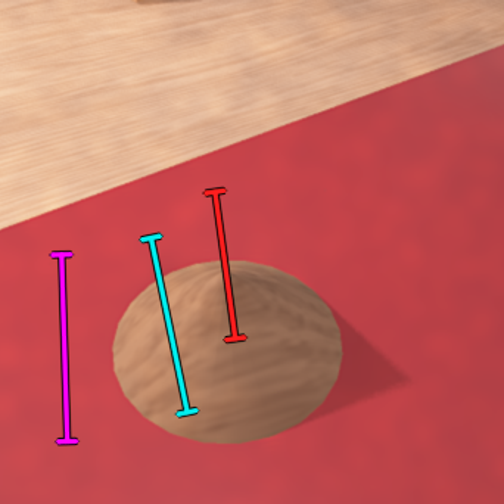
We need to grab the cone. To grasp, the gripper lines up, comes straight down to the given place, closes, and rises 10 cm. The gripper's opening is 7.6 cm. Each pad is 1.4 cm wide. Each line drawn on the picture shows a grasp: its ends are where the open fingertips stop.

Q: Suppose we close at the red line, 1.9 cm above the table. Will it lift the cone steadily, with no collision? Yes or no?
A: No
